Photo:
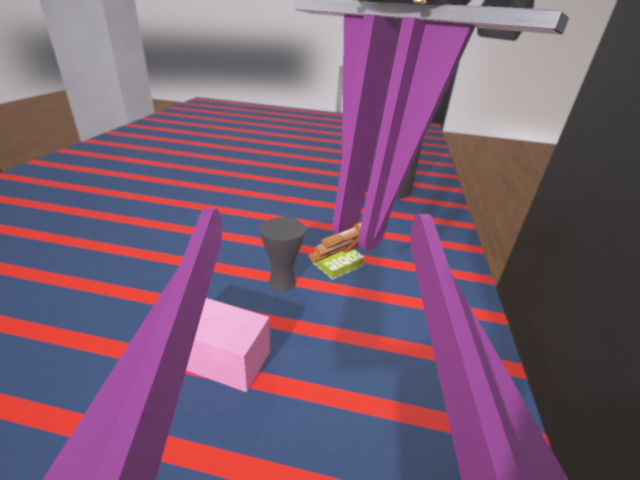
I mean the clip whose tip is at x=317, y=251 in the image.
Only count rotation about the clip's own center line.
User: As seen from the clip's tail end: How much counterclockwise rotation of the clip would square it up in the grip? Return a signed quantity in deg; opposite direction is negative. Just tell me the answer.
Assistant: -30
